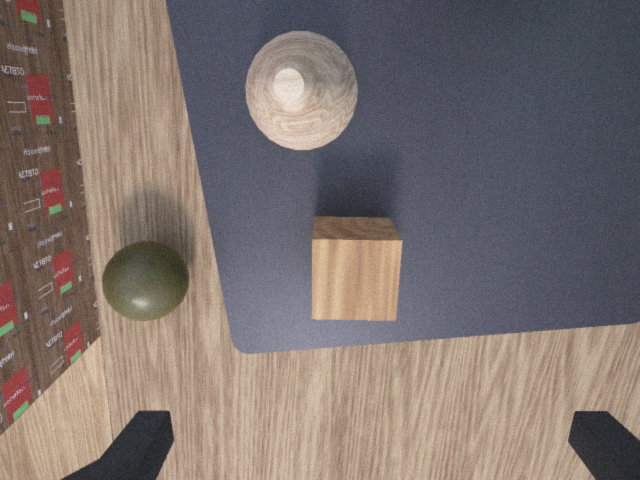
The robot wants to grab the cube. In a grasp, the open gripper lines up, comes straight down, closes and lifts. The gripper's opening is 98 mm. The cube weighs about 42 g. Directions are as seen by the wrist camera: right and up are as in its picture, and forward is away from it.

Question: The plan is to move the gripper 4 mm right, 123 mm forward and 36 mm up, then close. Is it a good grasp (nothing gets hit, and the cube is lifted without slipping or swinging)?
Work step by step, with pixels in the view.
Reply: Open fingertips: (260, 258) and (437, 256)
Their height above the table: 9 mm
Way in: clear.
The fingers overlap it by 33 mm from their tips.
Width at the pads: 42 mm
Once gripped, the pads press on it head-on.
Weight: about 42 g
Center of mass: (352, 265), 1 mm horizontally from the middle of where it's gripped
The pads can hold that.
Answer: Yes.
